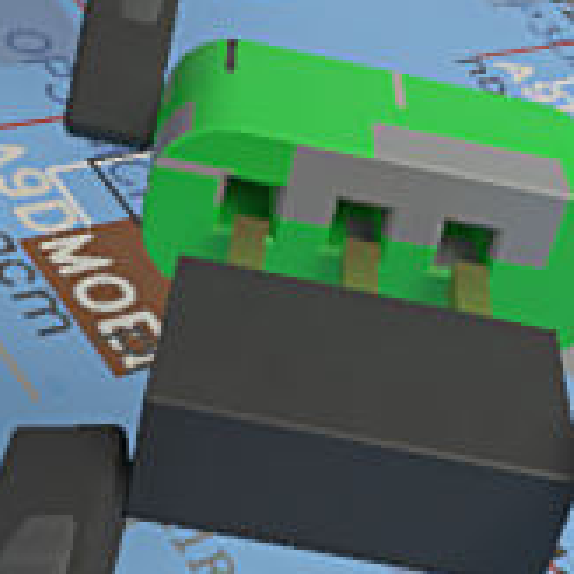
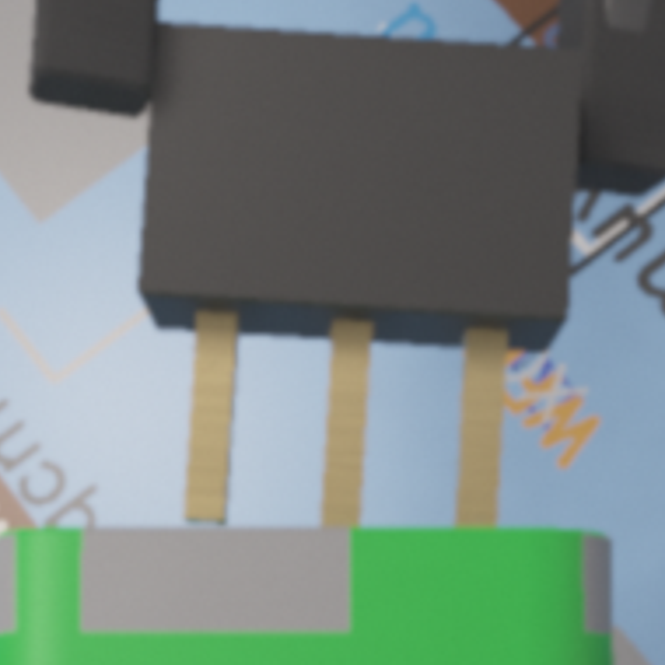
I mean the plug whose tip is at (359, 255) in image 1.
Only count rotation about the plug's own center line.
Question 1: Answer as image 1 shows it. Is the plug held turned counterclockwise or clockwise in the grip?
Clockwise
